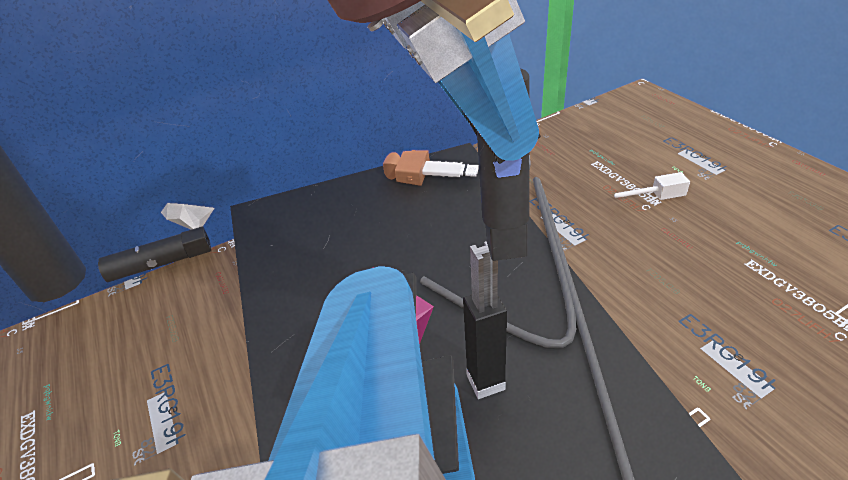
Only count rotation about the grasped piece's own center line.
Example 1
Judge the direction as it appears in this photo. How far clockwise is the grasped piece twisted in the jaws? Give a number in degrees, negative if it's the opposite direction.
11.8
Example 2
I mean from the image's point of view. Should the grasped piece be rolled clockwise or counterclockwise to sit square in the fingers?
Counterclockwise
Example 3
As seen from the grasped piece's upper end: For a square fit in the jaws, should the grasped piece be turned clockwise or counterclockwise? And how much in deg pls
11.8° counterclockwise
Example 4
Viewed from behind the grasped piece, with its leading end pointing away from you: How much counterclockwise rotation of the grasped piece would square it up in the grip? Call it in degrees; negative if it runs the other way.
11.8
